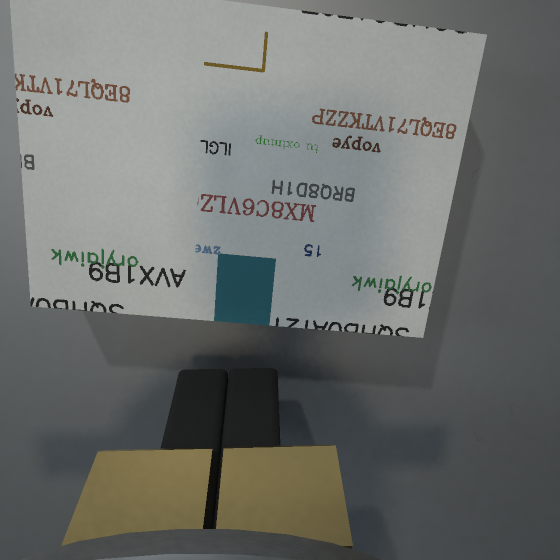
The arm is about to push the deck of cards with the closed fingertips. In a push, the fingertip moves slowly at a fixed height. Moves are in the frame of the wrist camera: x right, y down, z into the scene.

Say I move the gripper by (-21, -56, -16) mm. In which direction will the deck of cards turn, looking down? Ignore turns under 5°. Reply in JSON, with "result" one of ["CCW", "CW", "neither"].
{"result": "CW"}

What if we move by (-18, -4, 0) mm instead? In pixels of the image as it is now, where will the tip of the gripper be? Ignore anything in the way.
(165, 380)
